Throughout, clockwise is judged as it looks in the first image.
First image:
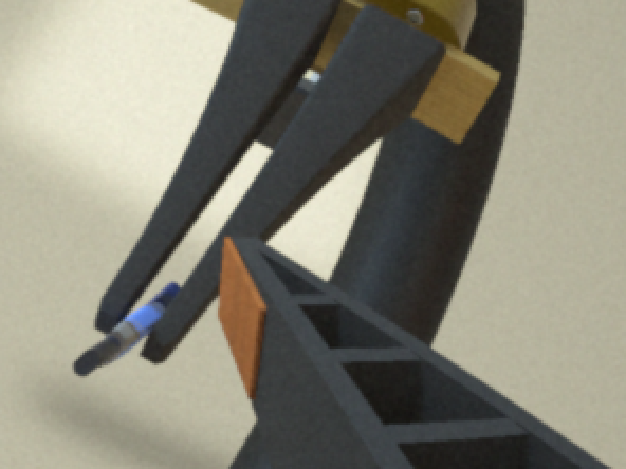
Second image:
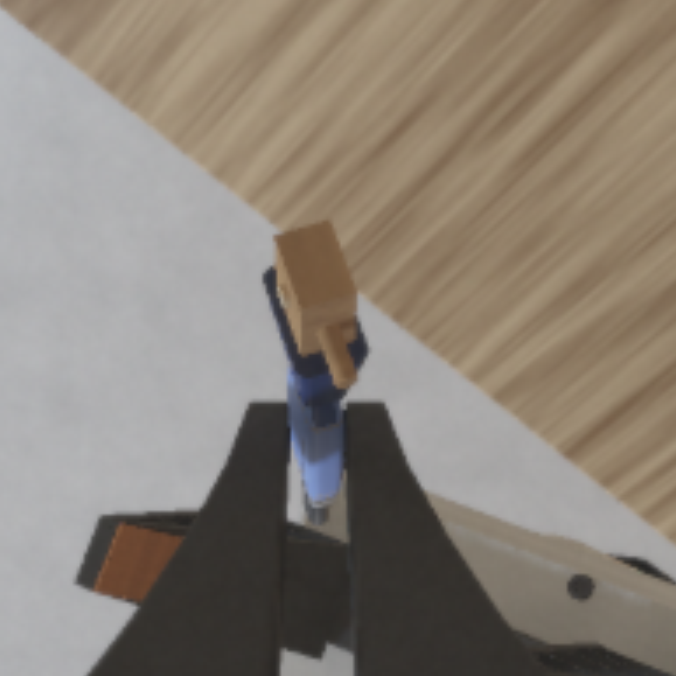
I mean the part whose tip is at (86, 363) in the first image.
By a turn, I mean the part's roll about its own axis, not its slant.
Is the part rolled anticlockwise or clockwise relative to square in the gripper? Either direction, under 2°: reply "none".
Clockwise
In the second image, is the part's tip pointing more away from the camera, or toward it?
Away
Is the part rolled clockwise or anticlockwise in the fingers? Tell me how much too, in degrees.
Clockwise, 18.2°
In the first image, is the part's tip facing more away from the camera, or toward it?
Toward
